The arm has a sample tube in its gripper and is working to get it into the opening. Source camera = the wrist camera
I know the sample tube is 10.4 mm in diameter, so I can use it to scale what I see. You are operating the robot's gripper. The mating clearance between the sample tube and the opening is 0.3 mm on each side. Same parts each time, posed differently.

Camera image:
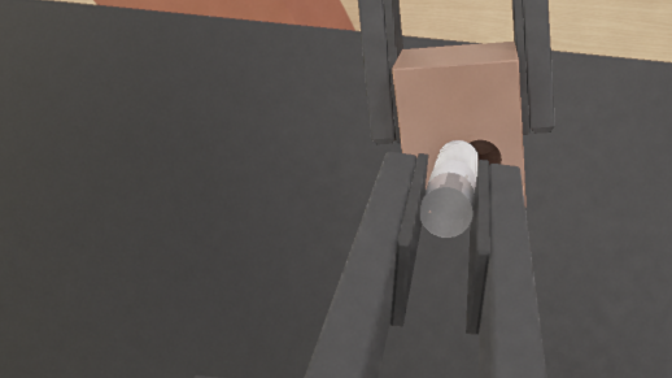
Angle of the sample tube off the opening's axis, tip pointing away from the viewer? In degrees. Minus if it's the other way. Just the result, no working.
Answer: 6.4
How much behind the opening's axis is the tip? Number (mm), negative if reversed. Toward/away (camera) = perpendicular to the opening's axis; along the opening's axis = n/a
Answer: 0
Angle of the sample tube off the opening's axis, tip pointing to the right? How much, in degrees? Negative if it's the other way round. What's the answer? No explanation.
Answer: 1.5
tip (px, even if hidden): [458, 159]

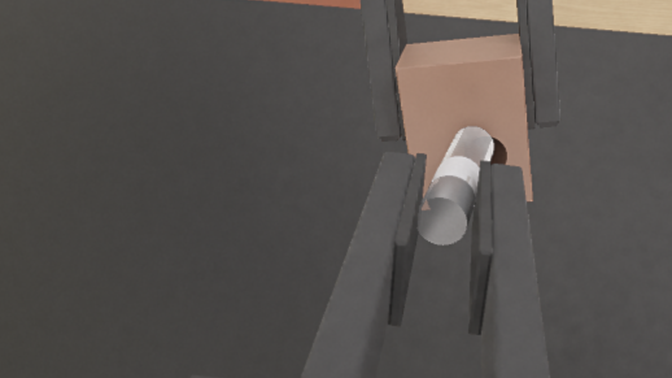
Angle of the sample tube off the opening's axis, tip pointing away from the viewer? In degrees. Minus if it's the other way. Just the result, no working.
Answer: 1.1
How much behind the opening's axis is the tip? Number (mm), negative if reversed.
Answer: -3
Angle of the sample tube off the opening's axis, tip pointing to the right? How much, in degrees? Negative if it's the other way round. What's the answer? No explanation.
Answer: 6.9
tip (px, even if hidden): [473, 144]

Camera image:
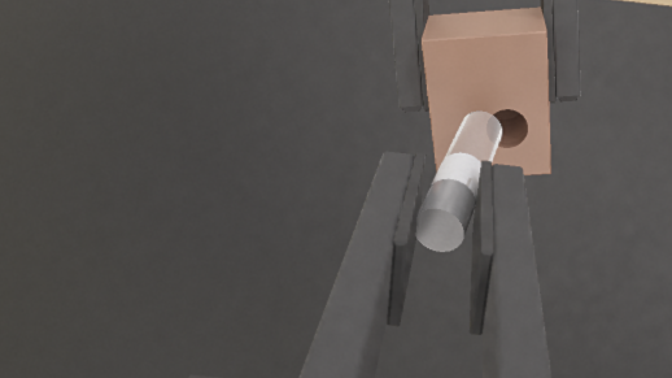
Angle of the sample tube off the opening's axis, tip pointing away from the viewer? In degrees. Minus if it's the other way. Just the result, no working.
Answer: -4.3
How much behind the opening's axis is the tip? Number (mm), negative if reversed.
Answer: -4
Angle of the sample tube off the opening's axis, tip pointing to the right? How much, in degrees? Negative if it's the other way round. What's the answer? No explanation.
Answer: 10.6
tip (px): [482, 128]

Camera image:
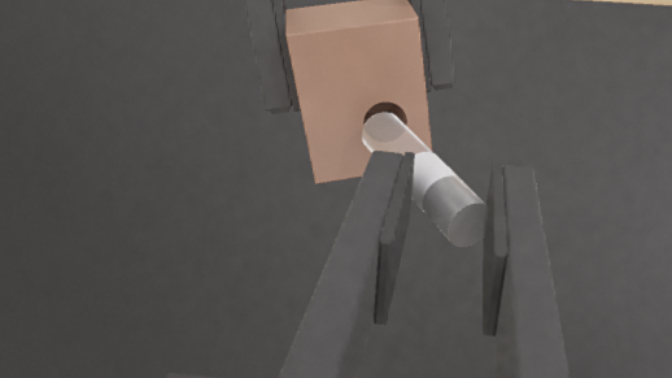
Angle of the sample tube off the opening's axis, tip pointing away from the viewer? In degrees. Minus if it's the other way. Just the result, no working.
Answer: -9.2
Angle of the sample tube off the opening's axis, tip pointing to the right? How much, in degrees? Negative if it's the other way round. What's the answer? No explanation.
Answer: -15.6
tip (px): [380, 130]

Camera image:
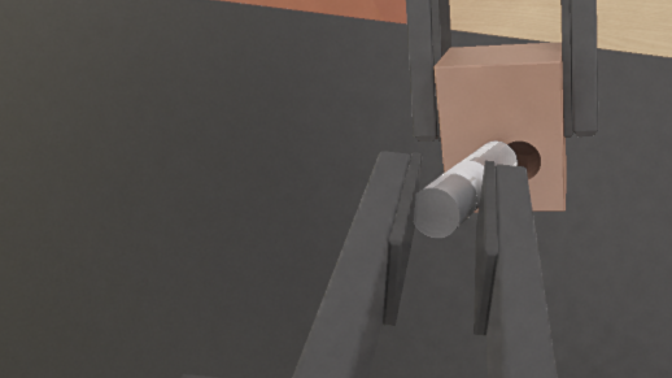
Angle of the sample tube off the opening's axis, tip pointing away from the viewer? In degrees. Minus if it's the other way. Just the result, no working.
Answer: 3.4
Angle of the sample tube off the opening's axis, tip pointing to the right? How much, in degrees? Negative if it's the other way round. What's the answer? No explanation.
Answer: 11.4
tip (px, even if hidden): [497, 160]

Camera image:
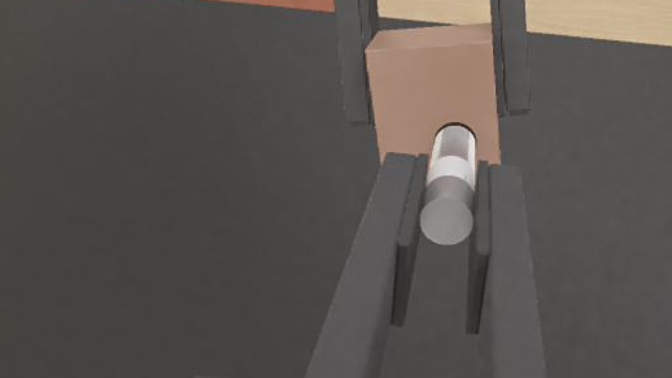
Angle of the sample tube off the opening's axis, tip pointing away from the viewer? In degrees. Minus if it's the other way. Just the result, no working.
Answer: 0.0
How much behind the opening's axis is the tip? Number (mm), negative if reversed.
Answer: 0
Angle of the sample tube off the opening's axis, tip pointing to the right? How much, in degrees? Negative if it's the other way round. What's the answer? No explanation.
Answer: 0.0
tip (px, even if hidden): [455, 144]

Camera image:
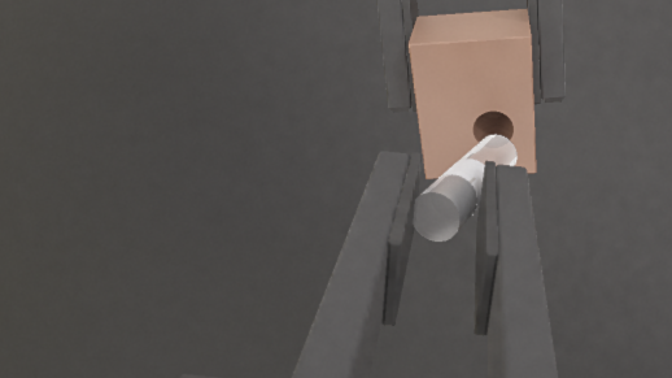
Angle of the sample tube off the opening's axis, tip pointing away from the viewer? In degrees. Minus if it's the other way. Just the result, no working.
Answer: 10.2
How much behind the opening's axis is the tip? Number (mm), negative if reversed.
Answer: 1
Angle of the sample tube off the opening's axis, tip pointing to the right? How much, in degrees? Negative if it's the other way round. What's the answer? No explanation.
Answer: 16.4
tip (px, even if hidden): [498, 153]
